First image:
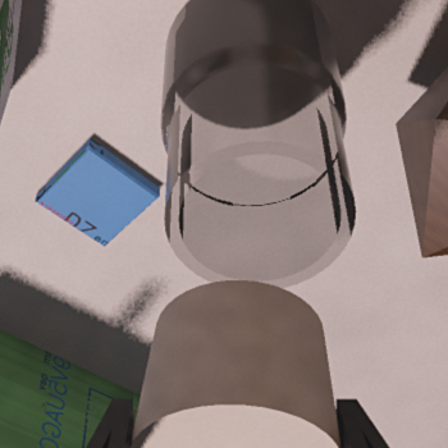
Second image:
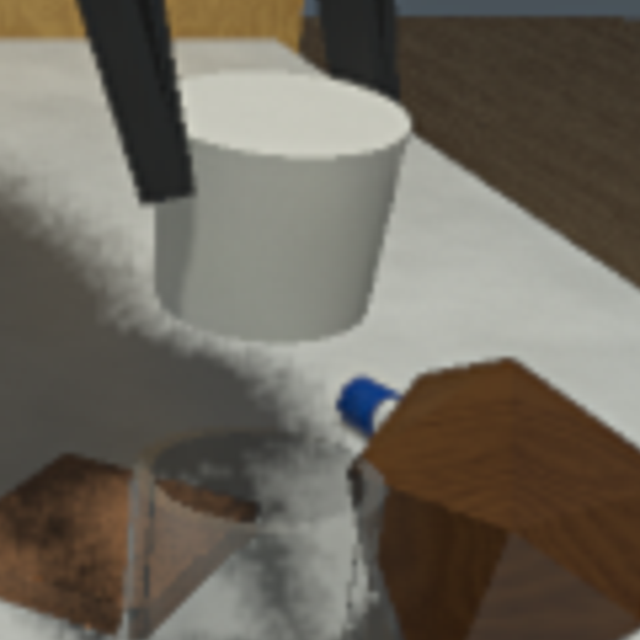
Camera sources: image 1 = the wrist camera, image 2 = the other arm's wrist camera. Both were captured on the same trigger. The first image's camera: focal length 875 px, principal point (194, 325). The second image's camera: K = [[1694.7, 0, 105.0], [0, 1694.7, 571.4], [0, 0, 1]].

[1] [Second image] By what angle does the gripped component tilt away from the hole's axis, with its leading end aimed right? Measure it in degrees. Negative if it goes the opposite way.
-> -1

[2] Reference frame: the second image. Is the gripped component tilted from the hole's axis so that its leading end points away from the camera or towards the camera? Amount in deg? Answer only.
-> 5° away

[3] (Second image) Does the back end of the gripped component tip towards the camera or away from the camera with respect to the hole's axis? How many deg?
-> 5° towards

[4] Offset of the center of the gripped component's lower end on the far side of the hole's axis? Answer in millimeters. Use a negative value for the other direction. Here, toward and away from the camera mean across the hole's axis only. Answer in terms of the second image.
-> -4.2

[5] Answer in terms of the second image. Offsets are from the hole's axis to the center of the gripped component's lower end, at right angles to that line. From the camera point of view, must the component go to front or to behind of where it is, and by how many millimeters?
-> To behind, 4.2 mm

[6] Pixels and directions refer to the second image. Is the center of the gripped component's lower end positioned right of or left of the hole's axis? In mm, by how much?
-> 1.9 mm left
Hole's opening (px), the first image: (259, 222)
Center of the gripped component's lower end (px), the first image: (239, 337)
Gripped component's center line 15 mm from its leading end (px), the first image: (236, 416)
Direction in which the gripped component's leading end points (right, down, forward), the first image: [0.06, -0.77, 0.64]
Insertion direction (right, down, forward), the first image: [0.01, -0.72, 0.70]
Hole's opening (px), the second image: (258, 476)
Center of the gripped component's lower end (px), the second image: (261, 296)
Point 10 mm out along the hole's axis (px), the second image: (265, 407)
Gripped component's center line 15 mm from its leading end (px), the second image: (273, 180)
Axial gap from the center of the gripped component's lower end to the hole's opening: 26.6 mm
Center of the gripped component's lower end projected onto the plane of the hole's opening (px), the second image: (243, 488)
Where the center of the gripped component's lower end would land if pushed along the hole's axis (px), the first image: (235, 229)

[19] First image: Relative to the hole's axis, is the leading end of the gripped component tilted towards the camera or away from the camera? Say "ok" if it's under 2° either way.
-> Towards

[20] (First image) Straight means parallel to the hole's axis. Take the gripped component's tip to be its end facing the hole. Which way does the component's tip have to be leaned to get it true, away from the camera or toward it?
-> Away
